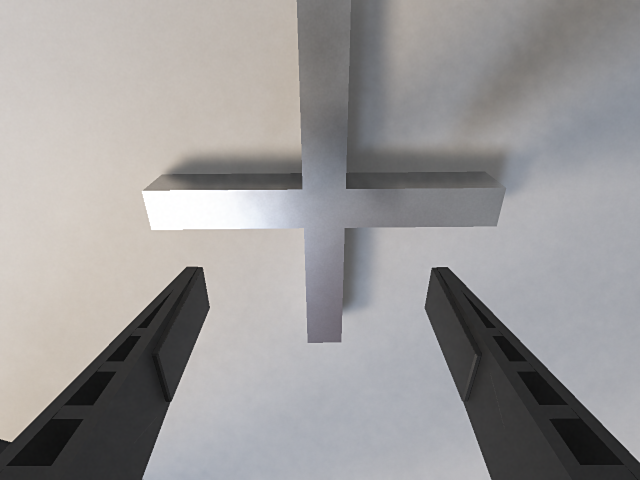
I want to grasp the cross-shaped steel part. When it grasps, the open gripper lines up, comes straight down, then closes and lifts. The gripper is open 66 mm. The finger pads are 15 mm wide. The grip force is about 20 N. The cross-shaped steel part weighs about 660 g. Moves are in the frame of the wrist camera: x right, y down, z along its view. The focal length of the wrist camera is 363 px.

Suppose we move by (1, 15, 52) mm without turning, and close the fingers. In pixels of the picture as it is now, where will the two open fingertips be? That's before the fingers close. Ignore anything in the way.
(245, 307) and (395, 307)

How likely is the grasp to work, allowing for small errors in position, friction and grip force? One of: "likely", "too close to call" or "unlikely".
unlikely
